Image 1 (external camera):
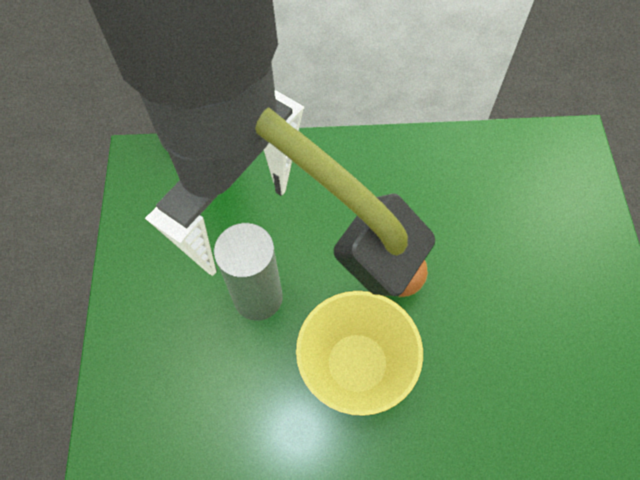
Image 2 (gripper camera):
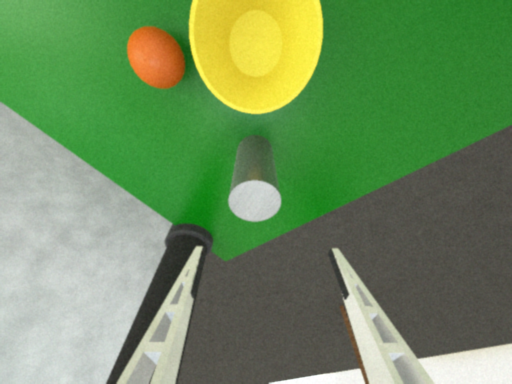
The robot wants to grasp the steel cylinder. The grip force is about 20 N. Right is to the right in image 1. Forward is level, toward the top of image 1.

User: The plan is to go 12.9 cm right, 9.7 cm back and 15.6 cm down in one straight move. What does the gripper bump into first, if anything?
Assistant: The bowl
